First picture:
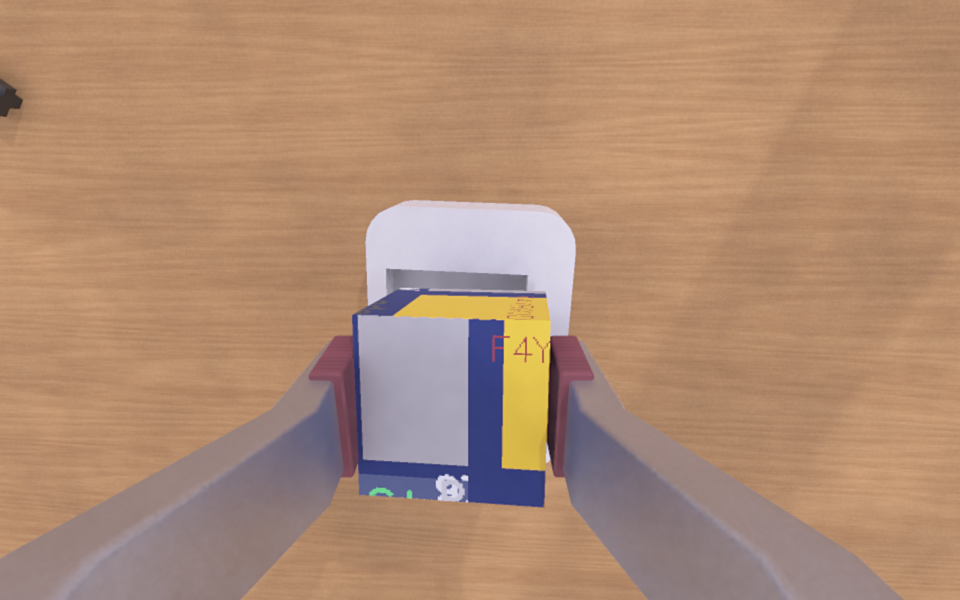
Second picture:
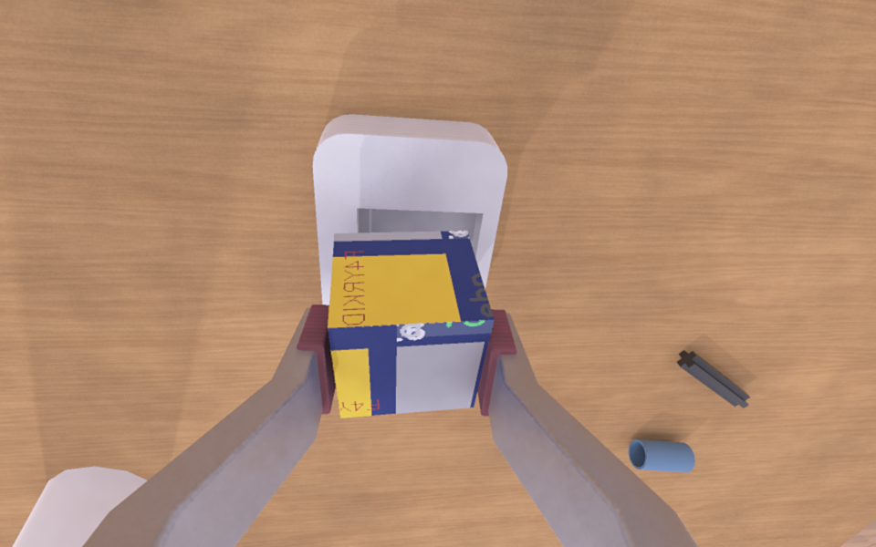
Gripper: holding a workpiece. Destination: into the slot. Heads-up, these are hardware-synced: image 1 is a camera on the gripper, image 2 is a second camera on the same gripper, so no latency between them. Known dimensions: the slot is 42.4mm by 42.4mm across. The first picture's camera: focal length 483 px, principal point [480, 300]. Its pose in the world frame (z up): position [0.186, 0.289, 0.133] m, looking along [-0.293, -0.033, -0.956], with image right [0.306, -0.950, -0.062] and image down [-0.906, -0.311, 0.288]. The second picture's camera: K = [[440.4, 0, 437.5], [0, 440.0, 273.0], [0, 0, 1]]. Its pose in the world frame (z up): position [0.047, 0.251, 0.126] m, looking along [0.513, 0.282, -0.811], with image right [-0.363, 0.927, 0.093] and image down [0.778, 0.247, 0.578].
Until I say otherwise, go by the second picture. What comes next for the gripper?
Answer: Tilt the workpiece's tail end 2° left and 7° to the near side, pivoting on its leading end. Twist it 2° clockwise, as seen from its tail end. Move the workpiece 0.006 m right and 0.002 m to the far side. Then guide it straight in.
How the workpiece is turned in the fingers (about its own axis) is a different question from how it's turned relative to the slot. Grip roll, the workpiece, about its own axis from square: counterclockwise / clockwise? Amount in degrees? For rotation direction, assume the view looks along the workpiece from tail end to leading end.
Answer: 0°
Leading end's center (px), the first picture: [471, 359]
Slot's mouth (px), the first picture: [455, 338]
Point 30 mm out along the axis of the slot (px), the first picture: [441, 382]
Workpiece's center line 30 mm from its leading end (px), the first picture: [455, 399]
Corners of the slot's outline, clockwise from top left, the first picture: [385, 268], [528, 275], [520, 404], [388, 396]
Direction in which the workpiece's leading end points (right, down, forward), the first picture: [0.11, -0.17, 0.98]
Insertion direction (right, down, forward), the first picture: [0.06, -0.29, 0.96]
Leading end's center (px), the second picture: [401, 280]
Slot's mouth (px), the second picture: [417, 263]
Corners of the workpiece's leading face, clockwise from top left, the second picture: [334, 233], [467, 230], [454, 318], [343, 324]
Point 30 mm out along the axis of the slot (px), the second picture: [422, 318]
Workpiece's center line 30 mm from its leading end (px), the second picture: [408, 351]
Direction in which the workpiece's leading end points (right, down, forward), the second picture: [-0.13, -0.67, 0.73]
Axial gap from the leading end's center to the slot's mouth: 0.012 m
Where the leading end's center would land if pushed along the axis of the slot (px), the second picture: [400, 260]
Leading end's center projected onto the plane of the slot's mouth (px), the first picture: [474, 343]
